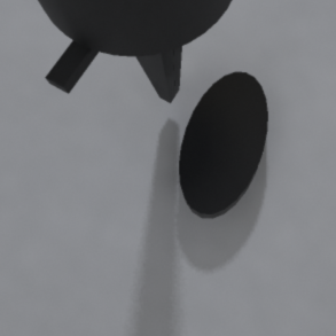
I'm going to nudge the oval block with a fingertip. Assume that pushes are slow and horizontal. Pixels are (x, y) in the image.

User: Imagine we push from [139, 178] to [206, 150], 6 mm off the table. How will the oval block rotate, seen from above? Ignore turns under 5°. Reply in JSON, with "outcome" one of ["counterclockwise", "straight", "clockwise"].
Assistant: {"outcome": "straight"}
